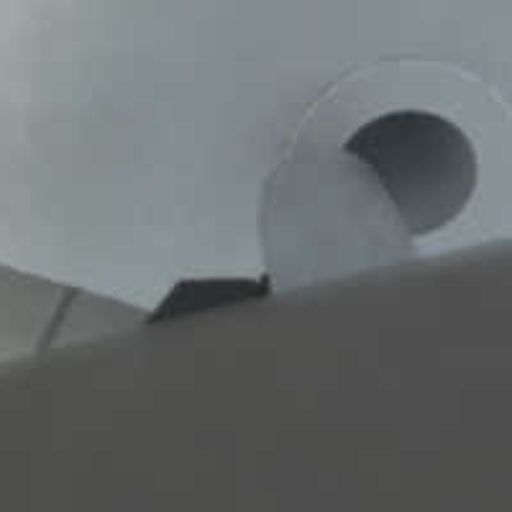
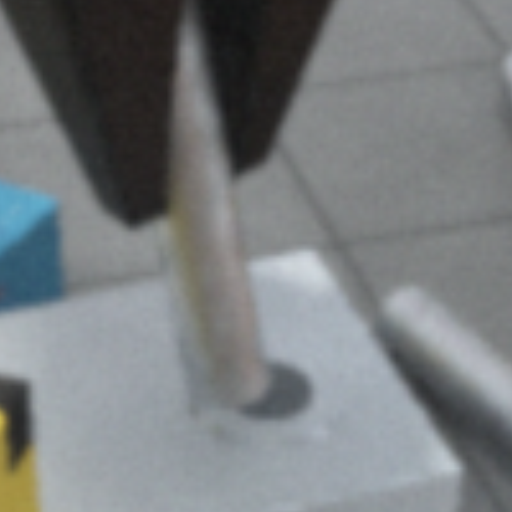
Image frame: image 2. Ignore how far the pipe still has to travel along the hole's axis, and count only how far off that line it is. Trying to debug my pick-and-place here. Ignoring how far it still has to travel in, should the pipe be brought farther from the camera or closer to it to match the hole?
Farther
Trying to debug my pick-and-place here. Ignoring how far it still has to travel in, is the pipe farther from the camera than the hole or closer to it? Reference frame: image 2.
Closer
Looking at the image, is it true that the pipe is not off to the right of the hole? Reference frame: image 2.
Yes
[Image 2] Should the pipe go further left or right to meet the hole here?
right
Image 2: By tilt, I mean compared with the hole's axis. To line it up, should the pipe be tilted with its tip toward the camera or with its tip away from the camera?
Tilt it 10° with its tip away from the camera.
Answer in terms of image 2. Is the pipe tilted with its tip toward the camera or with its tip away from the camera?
It's tilted 10° with its tip toward the camera.
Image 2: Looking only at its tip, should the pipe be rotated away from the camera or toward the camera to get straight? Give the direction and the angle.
Away from the camera, 10°
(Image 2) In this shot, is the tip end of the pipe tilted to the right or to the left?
It's tilted to the right.
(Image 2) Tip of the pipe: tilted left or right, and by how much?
Right by 11°
